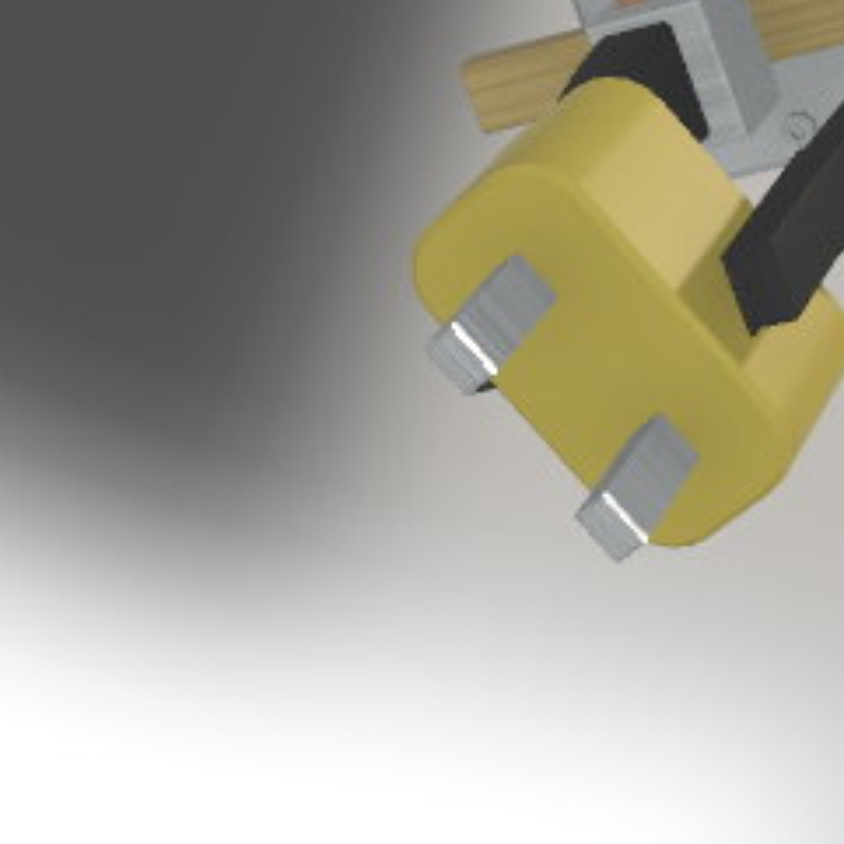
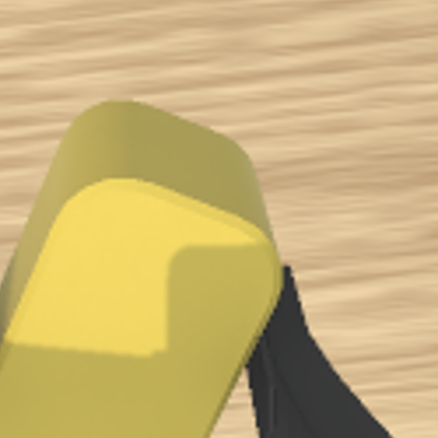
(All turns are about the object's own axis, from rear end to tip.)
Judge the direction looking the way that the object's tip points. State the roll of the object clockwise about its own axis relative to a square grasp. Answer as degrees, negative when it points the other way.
23
